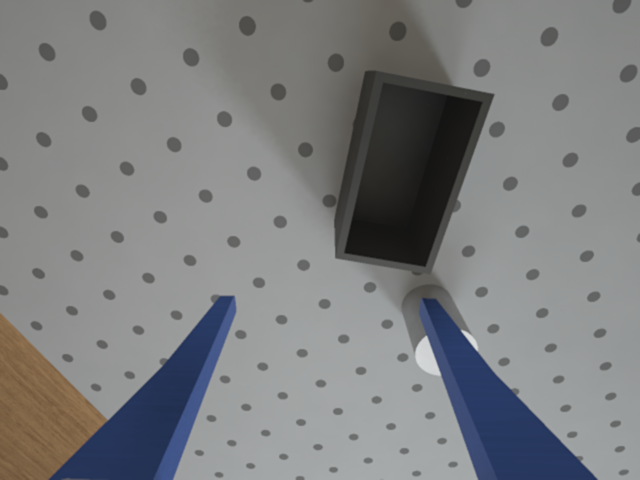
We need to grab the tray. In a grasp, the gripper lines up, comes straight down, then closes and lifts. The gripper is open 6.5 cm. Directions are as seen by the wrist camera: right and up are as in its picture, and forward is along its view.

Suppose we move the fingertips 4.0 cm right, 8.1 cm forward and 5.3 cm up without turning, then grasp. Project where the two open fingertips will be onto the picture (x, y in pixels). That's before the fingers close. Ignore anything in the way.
[338, 187] and [451, 188]

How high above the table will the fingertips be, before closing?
2.7 cm

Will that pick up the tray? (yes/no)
yes
